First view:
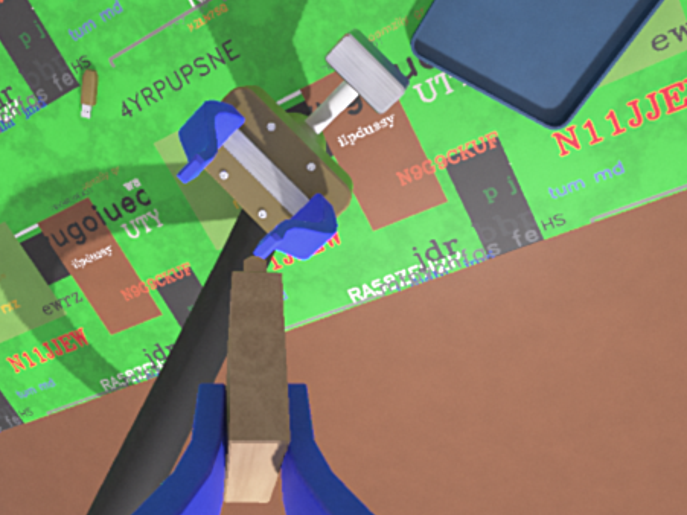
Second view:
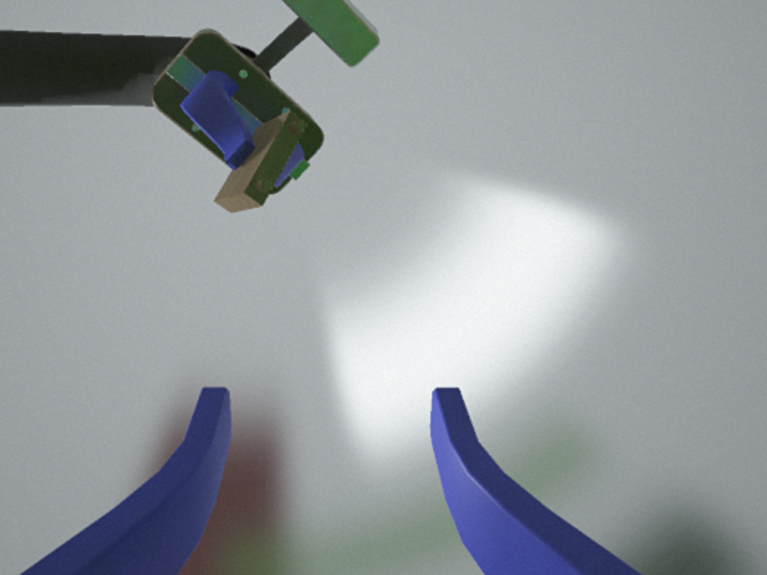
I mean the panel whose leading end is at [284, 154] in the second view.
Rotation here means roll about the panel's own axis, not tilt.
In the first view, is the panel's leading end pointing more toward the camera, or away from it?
away
